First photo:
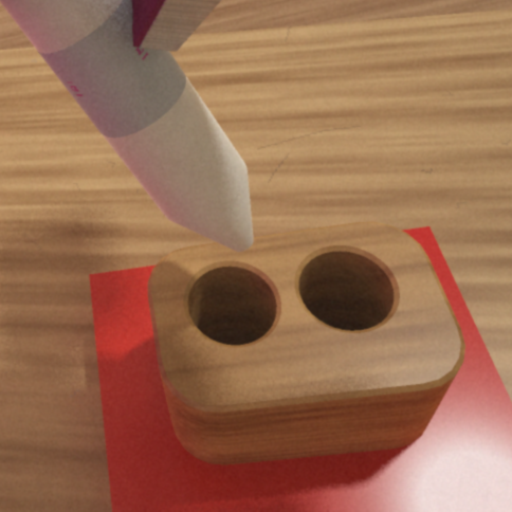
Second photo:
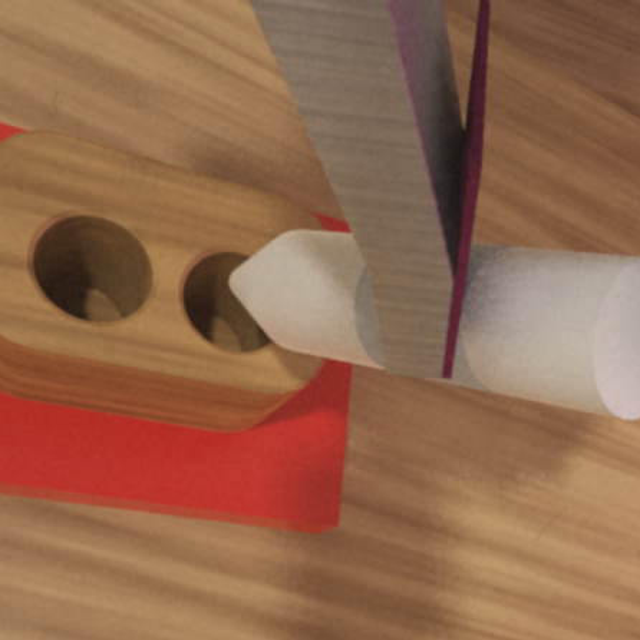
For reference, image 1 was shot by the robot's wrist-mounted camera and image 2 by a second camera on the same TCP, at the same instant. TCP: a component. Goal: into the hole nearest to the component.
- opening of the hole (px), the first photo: (231, 302)
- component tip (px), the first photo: (242, 242)
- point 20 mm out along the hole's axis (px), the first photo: (229, 255)
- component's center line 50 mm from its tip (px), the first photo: (108, 56)
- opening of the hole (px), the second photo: (237, 300)
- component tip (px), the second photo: (241, 282)
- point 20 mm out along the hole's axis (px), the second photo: (267, 261)
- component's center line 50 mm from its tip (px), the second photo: (462, 314)
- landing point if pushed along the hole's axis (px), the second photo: (216, 315)
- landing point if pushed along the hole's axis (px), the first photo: (243, 285)
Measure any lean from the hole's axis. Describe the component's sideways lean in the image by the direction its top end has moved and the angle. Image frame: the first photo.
Left, 26°
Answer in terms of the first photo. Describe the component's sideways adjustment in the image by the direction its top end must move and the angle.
Right, 26°
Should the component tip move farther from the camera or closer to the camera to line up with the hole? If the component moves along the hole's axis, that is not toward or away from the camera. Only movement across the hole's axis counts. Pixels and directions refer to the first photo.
closer
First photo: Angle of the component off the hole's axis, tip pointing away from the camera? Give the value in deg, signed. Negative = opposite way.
-14
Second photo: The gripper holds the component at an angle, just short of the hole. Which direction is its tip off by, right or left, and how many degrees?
Left, 22 degrees
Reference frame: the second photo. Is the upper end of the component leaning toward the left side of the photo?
No
